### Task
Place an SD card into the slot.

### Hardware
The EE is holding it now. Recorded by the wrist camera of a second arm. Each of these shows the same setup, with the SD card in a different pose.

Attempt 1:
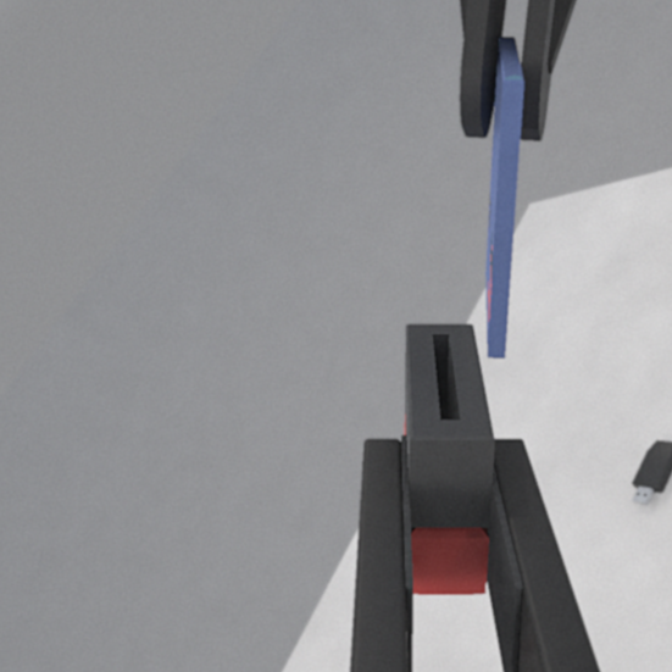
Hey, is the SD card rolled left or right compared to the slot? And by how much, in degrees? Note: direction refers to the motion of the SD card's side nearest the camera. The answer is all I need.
Left, 5°
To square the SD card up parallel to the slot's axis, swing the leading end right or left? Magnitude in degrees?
0°
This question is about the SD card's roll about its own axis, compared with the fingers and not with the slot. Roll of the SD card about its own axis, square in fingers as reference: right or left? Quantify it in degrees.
Right, 9°
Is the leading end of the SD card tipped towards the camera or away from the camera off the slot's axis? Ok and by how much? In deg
Away, 1°
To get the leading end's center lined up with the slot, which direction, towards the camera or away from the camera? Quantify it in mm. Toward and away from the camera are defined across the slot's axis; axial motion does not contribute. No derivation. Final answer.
Away, 5.0 mm
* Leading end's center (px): (494, 313)

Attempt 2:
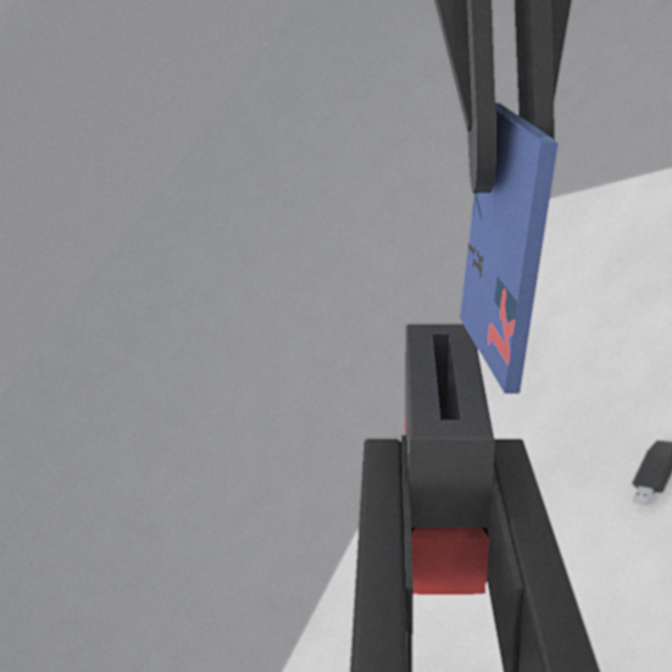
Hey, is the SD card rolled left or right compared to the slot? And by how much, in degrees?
Right, 9°
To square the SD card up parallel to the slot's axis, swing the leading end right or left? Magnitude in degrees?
Right, 4°
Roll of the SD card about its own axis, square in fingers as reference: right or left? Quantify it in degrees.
Right, 10°
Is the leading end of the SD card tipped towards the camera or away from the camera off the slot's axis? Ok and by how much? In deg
Towards, 3°
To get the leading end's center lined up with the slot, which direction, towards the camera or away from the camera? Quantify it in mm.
Towards, 0.8 mm
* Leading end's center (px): (487, 353)

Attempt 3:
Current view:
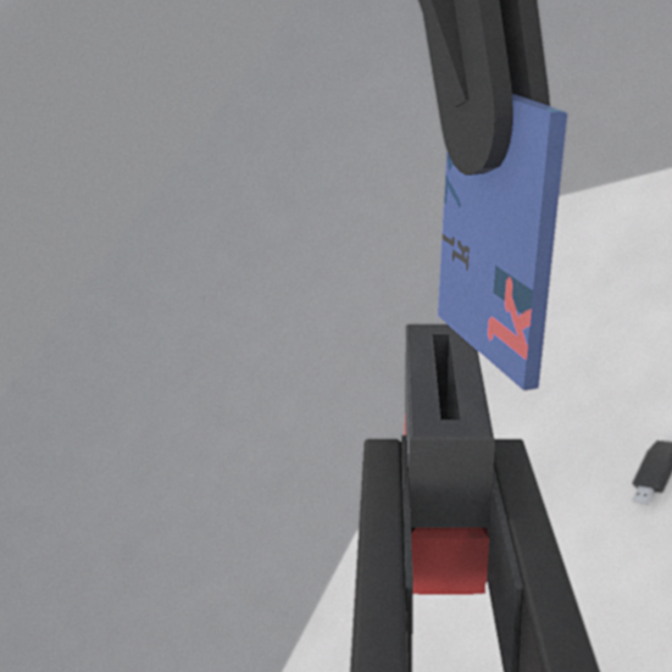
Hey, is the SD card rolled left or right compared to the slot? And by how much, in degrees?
Right, 22°
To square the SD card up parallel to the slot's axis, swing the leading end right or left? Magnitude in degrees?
Right, 1°
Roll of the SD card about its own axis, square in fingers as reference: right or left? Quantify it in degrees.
0°
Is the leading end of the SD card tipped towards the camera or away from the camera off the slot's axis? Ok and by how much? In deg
Towards, 3°
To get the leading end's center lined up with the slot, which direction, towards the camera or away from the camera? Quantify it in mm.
Away, 7.5 mm
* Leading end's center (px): (484, 350)

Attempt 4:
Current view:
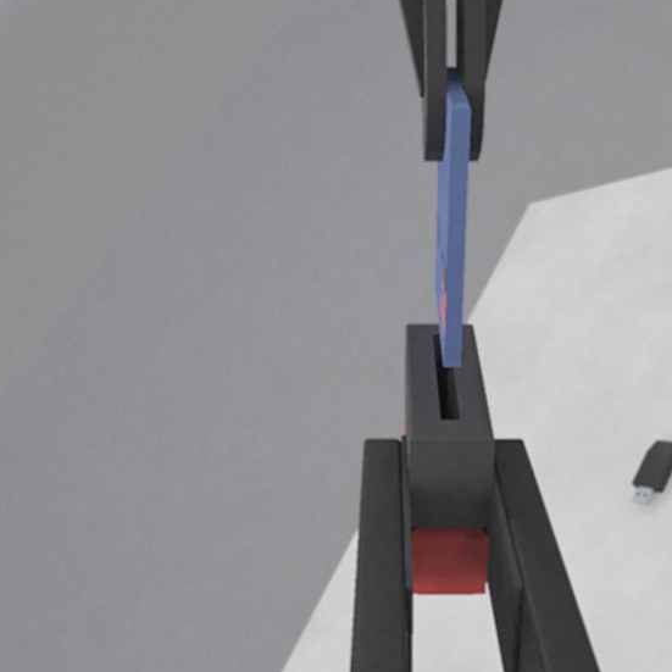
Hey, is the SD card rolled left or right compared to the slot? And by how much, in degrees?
0°
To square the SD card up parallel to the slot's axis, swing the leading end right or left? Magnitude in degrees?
0°
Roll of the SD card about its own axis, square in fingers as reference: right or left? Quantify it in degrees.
0°
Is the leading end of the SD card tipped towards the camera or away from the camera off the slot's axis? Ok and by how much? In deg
0°
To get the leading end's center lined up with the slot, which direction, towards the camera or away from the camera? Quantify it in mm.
0.0 mm
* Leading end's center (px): (446, 325)

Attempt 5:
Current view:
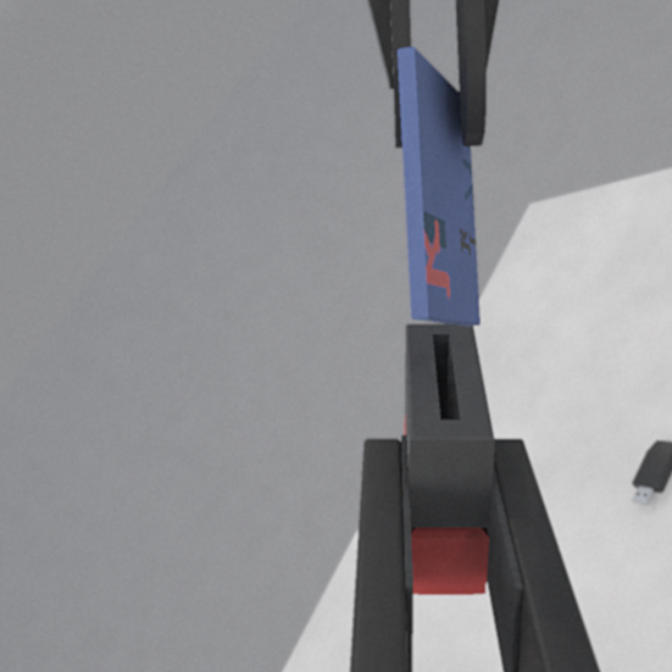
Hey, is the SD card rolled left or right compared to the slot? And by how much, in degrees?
Left, 19°
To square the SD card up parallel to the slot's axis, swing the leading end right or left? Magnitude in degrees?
Left, 5°
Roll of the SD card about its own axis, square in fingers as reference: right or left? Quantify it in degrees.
Left, 19°
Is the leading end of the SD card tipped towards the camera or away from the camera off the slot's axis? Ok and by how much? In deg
Towards, 29°
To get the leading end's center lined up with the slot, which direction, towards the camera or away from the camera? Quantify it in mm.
Away, 5.9 mm
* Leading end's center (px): (449, 322)
